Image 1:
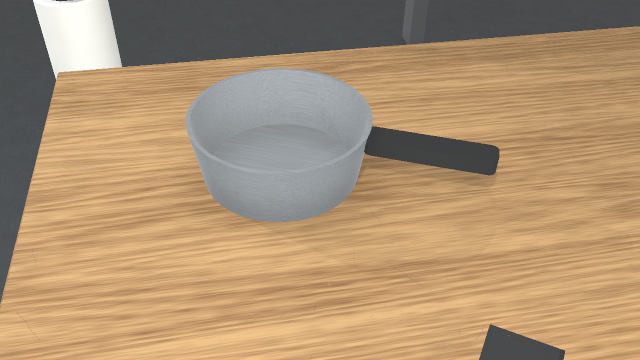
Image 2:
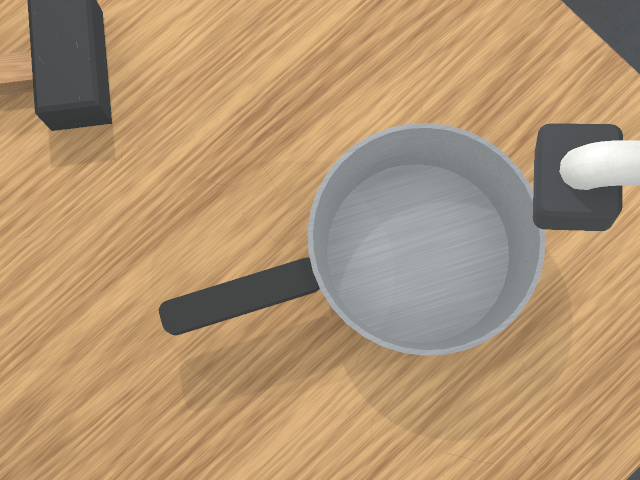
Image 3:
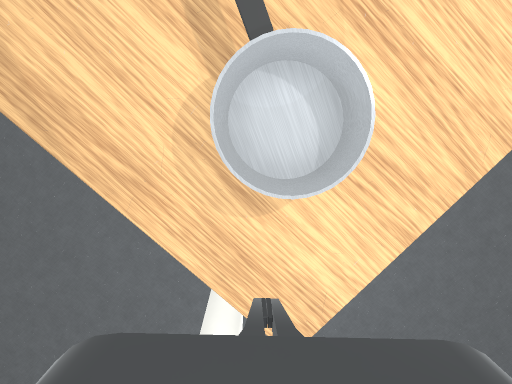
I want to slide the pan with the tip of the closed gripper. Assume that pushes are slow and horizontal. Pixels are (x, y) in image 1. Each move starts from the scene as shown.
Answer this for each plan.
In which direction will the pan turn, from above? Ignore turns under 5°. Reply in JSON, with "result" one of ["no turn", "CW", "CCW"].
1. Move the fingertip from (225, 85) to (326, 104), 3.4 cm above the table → {"result": "CW"}
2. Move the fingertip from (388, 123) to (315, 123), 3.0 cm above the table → {"result": "CCW"}
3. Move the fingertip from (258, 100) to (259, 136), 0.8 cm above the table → {"result": "CCW"}
